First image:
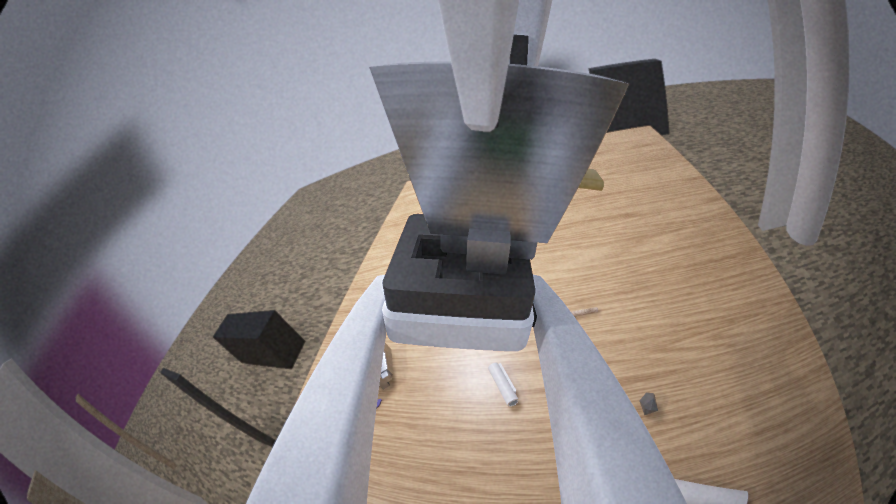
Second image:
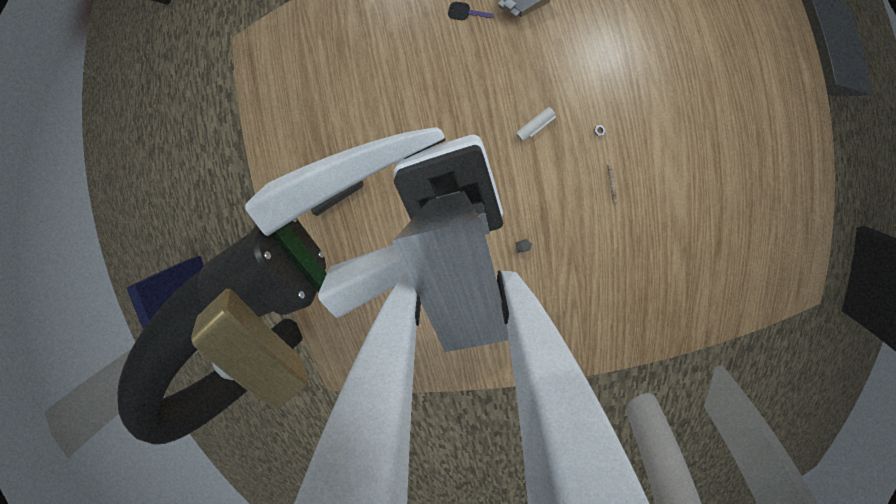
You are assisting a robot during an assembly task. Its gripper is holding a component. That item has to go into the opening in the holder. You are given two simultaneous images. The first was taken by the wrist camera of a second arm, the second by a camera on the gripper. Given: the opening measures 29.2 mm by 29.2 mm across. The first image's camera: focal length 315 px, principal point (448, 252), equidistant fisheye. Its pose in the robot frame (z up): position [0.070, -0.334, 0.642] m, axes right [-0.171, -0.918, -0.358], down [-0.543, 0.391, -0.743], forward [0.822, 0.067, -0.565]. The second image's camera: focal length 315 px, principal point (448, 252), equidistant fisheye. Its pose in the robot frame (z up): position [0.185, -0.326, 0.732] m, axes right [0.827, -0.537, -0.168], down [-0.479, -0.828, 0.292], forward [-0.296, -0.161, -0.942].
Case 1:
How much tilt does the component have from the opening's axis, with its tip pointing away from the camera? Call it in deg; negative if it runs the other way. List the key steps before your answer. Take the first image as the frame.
If it were straight, the component would be seen about 56° from end-on
It's seen about 56° from end-on
Its tail end leans 56 - 56 = 0°
Answer: 0

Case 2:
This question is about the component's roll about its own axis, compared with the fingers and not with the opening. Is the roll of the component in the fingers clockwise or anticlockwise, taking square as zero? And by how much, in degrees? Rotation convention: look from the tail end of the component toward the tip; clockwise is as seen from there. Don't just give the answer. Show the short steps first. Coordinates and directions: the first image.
Across its tip, its midline runs from (445, 242) to (530, 249)
Square in the fingers, that would run from (448, 236) to (529, 256)
So it's rolled about 15° anticlockwise
Answer: 15° anticlockwise

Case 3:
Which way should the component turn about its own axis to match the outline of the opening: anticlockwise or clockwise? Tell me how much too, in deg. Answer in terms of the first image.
3° anticlockwise
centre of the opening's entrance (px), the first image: (462, 248)
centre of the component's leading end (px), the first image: (488, 246)
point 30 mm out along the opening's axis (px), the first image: (464, 159)
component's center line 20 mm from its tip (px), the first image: (492, 188)
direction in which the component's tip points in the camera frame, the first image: [0.00, 0.81, 0.58]
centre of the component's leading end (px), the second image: (456, 218)
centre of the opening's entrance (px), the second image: (450, 203)
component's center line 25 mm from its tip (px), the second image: (457, 248)
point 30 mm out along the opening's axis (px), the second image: (451, 237)
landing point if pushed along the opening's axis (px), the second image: (455, 217)
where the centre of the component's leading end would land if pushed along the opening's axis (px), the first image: (487, 249)
